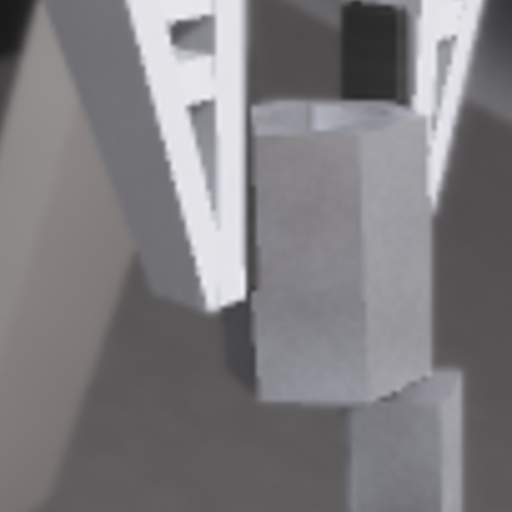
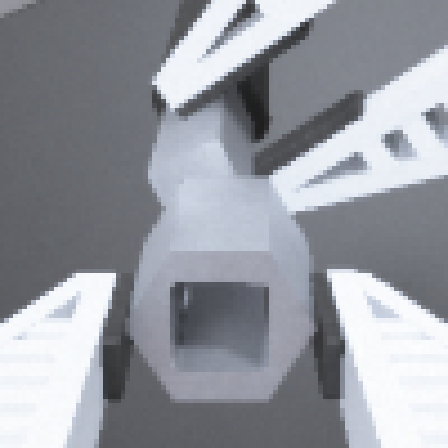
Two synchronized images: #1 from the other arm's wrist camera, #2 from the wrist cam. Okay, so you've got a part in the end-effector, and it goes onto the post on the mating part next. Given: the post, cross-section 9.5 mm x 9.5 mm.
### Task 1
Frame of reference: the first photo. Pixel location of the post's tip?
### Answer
[403, 384]
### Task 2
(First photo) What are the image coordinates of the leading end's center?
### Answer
[328, 373]
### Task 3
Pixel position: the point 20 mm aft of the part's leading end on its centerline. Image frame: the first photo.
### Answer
[317, 152]
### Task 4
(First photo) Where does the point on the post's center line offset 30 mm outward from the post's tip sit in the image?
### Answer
[394, 39]
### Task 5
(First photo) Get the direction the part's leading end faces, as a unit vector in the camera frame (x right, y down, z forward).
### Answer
[0.02, 0.88, 0.47]
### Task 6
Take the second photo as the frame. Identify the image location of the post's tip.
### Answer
[199, 190]
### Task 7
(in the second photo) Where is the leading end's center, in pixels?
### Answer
[226, 243]
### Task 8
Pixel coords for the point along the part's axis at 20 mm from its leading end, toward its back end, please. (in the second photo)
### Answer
[220, 315]
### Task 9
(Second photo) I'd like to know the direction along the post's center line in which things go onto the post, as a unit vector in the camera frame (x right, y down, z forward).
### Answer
[0.04, -0.43, 0.90]
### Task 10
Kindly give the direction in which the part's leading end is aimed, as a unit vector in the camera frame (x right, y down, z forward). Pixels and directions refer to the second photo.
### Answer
[0.05, -0.42, 0.90]
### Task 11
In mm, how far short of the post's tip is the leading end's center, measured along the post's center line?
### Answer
0.9 mm
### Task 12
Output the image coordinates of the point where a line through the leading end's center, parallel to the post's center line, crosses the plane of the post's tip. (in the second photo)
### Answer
[226, 240]
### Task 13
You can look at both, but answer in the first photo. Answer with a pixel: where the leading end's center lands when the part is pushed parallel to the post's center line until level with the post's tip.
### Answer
[329, 382]
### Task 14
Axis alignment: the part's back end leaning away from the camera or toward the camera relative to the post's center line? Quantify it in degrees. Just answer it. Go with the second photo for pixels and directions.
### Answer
0°
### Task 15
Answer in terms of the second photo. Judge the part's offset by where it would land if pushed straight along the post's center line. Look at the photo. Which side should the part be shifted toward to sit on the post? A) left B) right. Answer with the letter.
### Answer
A
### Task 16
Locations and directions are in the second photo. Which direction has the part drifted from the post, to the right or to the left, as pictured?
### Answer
It has drifted to the right.
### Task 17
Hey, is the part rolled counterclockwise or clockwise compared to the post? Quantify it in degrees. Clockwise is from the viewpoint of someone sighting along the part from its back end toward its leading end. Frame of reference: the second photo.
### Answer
Clockwise, 25°
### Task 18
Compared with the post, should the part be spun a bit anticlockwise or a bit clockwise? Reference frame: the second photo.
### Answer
anticlockwise
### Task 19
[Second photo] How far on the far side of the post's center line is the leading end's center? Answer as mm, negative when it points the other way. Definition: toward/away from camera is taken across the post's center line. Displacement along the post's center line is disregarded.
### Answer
5.9
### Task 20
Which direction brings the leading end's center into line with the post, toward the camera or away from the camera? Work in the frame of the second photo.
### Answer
Toward
